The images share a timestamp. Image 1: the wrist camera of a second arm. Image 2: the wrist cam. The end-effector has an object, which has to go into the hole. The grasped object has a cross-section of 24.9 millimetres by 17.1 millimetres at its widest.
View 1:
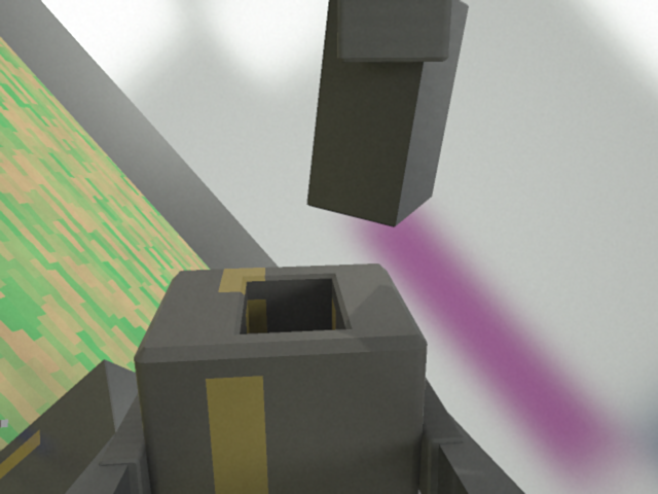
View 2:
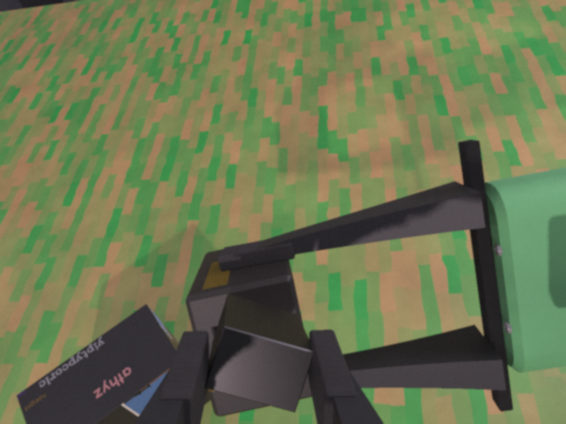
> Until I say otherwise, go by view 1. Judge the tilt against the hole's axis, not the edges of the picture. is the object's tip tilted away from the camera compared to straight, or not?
yes
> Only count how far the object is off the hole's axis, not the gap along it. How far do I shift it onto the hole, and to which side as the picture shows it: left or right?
16.9 mm to the left
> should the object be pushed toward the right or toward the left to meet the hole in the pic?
toward the left
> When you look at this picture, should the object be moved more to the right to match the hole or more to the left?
left
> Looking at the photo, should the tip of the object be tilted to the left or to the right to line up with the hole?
To the right.
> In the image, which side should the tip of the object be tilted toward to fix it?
Right
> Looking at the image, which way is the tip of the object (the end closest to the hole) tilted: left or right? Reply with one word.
left
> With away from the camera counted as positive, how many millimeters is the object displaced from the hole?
-2.4 mm
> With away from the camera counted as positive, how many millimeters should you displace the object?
2.4 mm
